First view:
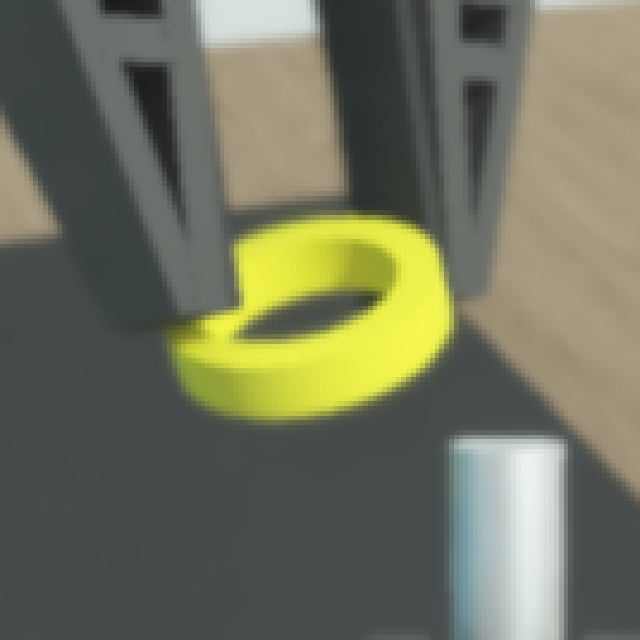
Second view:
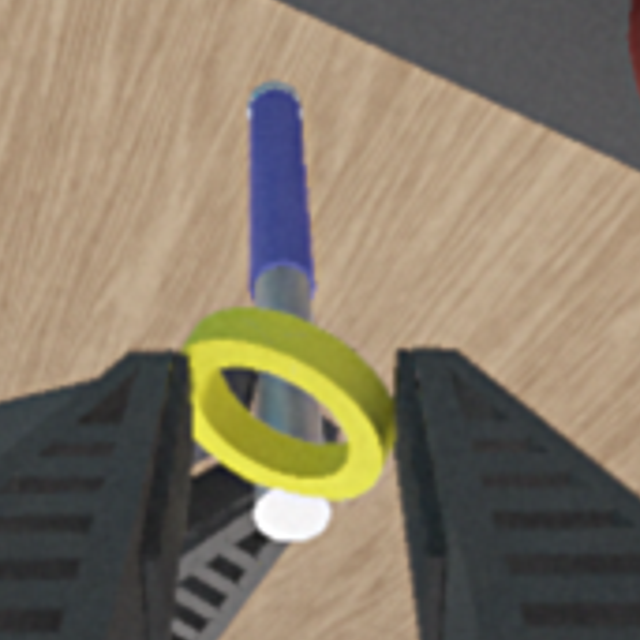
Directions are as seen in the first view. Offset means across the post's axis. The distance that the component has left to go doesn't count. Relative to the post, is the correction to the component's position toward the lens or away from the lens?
Toward the lens
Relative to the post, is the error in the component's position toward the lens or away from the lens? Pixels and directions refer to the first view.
Away from the lens
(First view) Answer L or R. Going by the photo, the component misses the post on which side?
L
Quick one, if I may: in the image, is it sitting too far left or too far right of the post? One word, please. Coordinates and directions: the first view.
left
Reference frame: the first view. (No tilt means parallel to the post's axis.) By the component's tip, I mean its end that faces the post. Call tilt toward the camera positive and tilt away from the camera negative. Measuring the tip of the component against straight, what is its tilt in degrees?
-28°
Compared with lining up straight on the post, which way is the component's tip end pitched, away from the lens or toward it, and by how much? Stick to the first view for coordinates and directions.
Away from the lens, 28°
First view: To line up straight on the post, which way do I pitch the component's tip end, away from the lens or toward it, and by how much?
Toward the lens, 28°
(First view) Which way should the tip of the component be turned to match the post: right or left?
Left
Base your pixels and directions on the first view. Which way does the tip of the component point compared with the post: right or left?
Right
